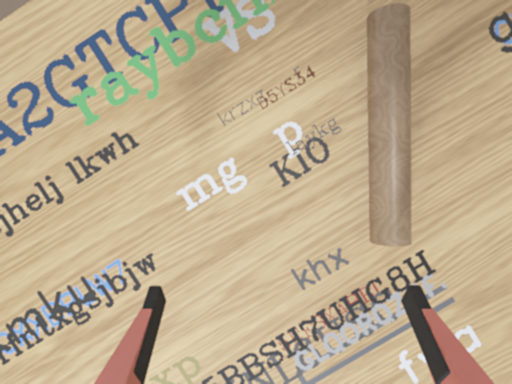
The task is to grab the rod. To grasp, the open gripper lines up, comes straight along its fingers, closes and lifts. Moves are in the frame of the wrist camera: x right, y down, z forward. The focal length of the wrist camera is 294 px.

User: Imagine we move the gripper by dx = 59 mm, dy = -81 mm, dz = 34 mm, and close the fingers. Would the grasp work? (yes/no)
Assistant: yes
